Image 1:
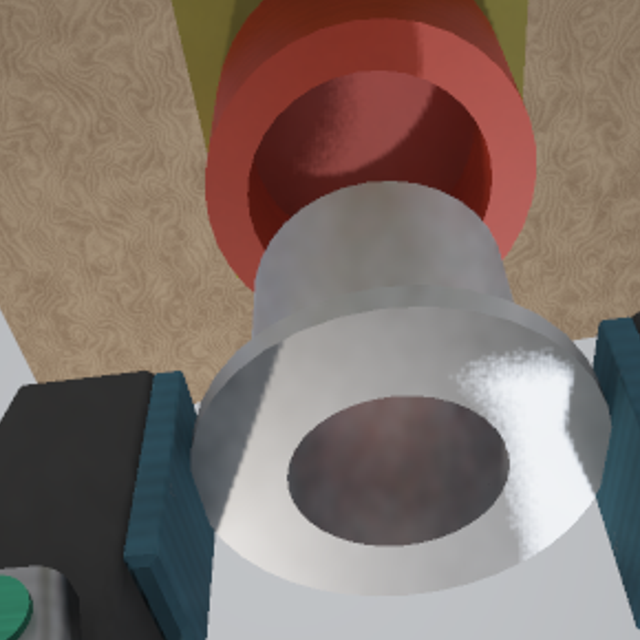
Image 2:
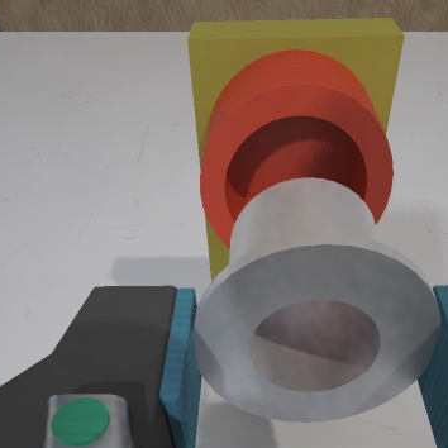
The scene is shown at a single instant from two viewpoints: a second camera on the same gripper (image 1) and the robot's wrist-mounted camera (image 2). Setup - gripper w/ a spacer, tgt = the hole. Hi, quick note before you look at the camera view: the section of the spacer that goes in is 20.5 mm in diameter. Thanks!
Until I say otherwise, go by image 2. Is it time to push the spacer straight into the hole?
Yes. It's lined up and straight, so slide it straight in.
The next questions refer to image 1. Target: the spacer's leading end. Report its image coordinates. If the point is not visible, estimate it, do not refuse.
(377, 298)
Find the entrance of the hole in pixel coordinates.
(368, 197)
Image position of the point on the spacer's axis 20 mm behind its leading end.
(397, 476)
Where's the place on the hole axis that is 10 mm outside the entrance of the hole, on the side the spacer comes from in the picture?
(375, 256)
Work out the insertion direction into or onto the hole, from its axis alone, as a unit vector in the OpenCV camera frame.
[0.01, -0.76, 0.65]
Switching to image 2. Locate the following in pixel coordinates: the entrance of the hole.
(295, 191)
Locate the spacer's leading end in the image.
(302, 248)
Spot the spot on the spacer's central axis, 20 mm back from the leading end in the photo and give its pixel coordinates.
(313, 349)
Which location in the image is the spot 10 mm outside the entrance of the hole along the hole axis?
(298, 224)
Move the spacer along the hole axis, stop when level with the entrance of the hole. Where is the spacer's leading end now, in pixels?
(296, 191)
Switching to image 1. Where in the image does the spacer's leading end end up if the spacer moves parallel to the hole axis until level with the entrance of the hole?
(367, 198)
